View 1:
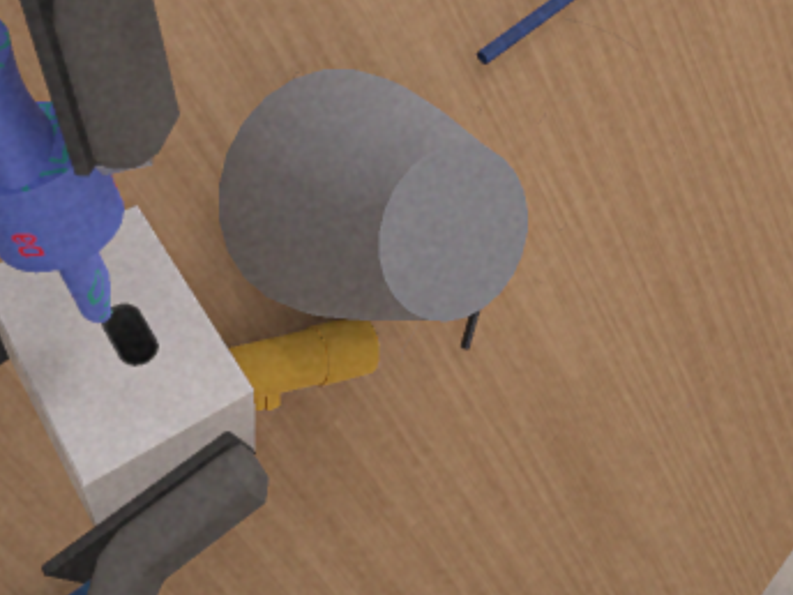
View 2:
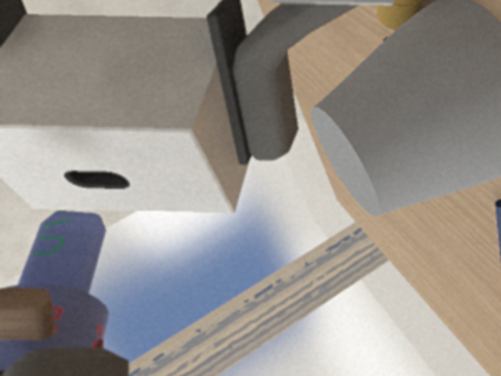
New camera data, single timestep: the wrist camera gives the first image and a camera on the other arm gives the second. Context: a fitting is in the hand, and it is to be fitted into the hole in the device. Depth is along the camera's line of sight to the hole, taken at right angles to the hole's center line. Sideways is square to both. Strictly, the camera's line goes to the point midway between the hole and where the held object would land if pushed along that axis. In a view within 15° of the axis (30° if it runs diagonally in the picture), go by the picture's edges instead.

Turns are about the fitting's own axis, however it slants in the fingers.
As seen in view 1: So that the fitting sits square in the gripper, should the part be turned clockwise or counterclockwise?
clockwise
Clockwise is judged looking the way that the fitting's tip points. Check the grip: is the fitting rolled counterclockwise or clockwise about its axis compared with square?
counterclockwise
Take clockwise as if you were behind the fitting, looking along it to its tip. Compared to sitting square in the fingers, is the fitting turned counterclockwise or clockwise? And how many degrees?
counterclockwise, 18.1°
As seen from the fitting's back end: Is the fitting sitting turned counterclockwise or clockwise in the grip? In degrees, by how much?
counterclockwise, 18.1°
